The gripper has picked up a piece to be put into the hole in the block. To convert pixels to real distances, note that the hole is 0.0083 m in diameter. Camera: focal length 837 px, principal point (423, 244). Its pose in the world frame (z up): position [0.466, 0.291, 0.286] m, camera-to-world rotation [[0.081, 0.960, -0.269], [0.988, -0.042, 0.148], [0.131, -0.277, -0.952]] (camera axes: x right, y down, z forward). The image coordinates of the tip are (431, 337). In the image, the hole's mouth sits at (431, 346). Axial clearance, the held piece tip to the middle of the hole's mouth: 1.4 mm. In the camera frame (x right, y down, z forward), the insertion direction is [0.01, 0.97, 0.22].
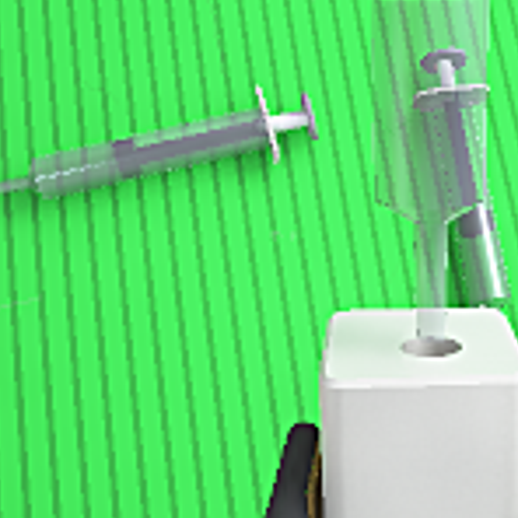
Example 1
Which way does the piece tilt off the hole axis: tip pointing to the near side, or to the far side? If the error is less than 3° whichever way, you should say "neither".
neither

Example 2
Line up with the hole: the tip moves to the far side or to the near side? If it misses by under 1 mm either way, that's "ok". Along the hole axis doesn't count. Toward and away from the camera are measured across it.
ok

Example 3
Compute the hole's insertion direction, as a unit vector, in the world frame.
[0.88, 0.00, -0.48]

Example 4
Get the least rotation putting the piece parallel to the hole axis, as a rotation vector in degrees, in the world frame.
[0, 0, 0]

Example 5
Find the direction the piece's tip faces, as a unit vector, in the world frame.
[0.88, 0.00, -0.48]

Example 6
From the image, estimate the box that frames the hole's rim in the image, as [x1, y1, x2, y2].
[400, 336, 461, 357]

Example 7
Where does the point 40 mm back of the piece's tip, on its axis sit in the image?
(429, 33)

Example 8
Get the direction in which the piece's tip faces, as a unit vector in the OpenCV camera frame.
[0.01, 0.97, 0.22]

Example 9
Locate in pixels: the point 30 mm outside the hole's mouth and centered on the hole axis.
(429, 125)

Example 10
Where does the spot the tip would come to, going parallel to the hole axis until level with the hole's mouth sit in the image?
(431, 346)
